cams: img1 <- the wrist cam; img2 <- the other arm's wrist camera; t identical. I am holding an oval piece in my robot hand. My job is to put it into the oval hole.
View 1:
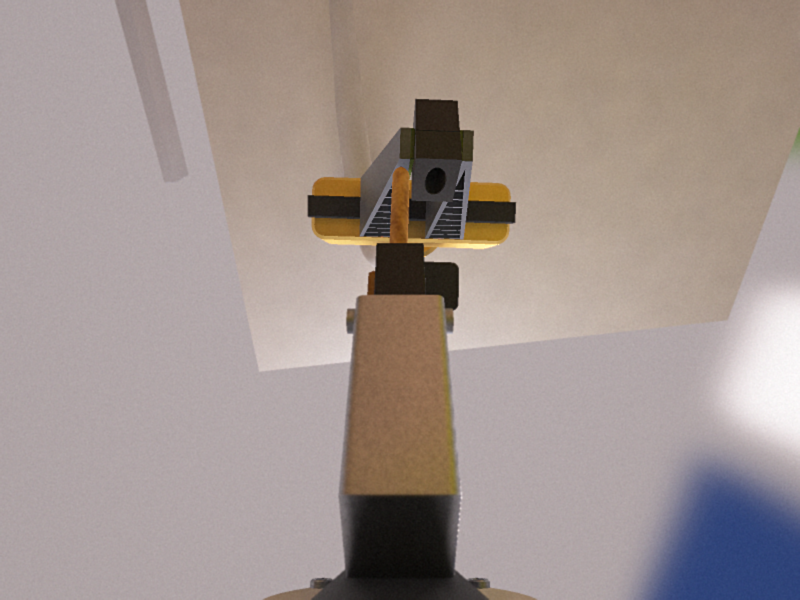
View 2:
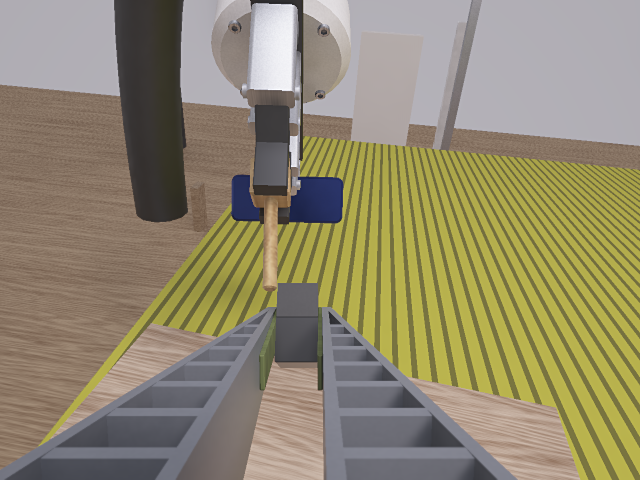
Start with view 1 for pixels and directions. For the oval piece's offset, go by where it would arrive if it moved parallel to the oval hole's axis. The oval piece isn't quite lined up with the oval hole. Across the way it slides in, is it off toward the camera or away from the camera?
toward
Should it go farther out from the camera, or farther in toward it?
Farther out from the camera, 3.9 mm.
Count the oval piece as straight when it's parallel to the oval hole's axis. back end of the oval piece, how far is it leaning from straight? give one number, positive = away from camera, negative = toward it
+7°
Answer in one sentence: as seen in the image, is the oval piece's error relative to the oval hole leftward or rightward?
Its error is leftward.
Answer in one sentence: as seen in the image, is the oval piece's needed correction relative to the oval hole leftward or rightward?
Its needed correction is rightward.
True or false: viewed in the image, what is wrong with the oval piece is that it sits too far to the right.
False
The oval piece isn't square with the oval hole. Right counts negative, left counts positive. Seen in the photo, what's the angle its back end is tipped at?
2°
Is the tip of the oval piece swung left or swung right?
It's swung right.
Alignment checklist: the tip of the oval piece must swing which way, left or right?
left
